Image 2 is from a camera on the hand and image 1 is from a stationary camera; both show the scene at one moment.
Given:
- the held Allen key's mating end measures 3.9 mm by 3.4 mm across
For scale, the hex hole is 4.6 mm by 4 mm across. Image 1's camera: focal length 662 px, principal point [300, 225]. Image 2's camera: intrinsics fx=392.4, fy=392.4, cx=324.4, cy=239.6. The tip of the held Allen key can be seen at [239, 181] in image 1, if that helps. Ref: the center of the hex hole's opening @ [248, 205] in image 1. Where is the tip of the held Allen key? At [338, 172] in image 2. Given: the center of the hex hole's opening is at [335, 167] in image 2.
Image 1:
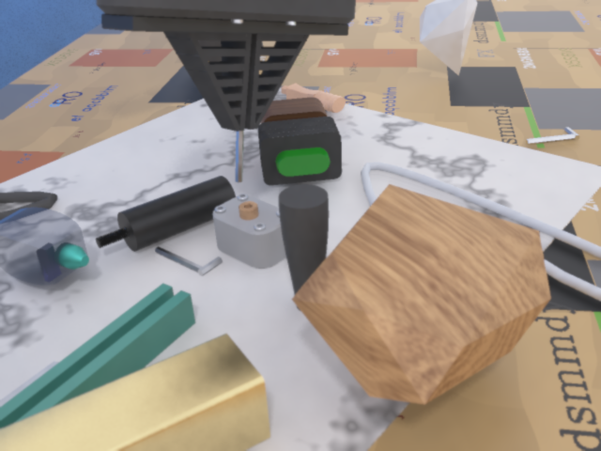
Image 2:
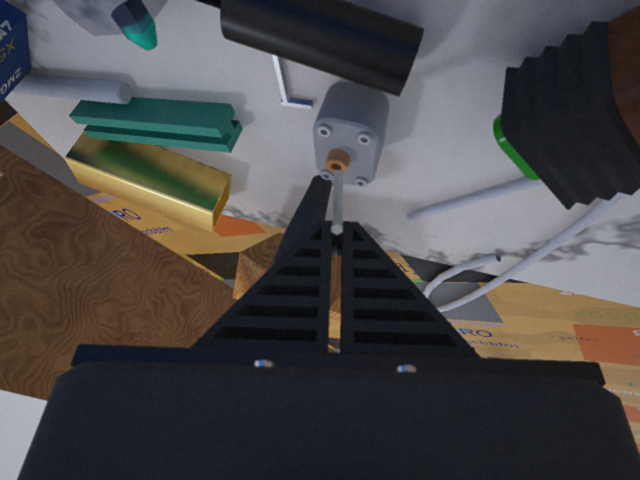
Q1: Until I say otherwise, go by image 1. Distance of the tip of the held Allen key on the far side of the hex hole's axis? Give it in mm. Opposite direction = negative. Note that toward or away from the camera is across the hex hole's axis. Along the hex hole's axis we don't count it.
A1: 9.1
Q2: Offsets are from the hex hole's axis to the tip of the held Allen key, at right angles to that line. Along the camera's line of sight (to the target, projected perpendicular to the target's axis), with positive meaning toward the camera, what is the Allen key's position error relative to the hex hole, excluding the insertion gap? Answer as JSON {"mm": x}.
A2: {"mm": -9.1}
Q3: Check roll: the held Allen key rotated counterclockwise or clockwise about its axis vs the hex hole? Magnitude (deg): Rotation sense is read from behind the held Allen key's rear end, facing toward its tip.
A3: Hard to tell from this view: somewhere between 25.0° clockwise and 9.0° counterclockwise. I'd look again from closer, or from another side.
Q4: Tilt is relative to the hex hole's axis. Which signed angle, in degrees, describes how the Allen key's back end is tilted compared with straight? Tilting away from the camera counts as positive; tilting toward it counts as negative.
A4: +13.3°
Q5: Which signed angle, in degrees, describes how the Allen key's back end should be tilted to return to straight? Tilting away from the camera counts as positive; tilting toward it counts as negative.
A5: -13.3°
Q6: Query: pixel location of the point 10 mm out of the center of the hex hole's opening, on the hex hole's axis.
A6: [246, 187]
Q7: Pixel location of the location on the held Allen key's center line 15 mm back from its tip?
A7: [239, 152]
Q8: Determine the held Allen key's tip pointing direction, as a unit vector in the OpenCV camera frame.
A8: [-0.05, 0.95, 0.30]
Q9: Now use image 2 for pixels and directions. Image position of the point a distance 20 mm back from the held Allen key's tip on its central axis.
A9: [337, 215]
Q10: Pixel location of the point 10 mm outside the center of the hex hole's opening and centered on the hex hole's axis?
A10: [329, 186]
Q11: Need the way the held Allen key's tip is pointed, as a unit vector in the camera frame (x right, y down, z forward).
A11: [0.04, -0.84, 0.54]
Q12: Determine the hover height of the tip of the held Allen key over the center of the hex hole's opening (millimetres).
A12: 8.9
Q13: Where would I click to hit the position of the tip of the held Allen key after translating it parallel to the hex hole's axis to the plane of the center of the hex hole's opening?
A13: [344, 154]
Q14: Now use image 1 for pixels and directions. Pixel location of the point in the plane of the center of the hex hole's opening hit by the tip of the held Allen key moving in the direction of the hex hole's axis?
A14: [240, 197]
